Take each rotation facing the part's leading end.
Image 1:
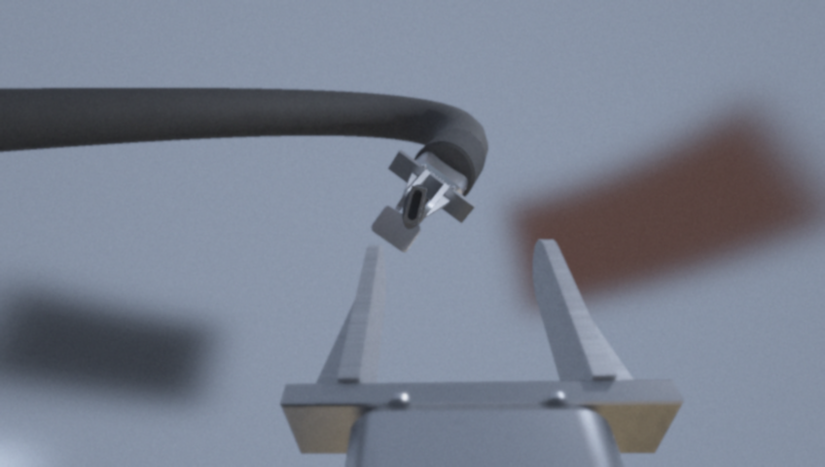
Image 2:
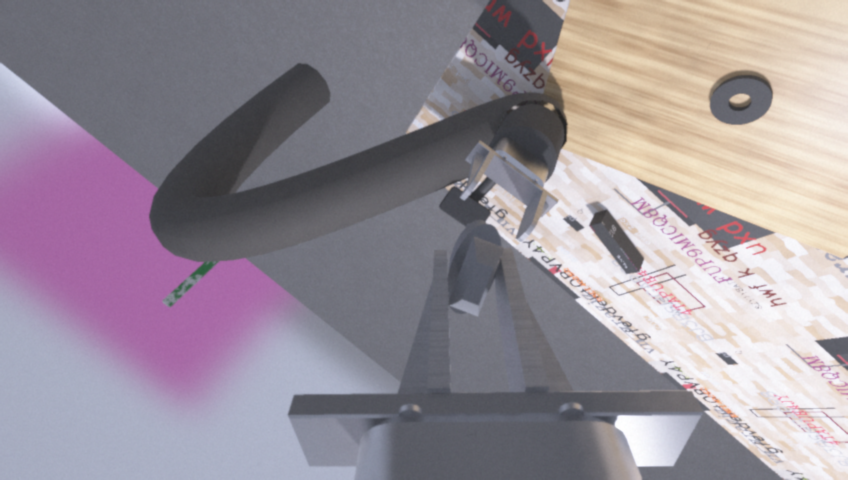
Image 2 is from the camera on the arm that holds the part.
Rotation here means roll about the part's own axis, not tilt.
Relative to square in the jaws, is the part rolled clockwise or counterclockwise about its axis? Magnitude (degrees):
counterclockwise, 22°
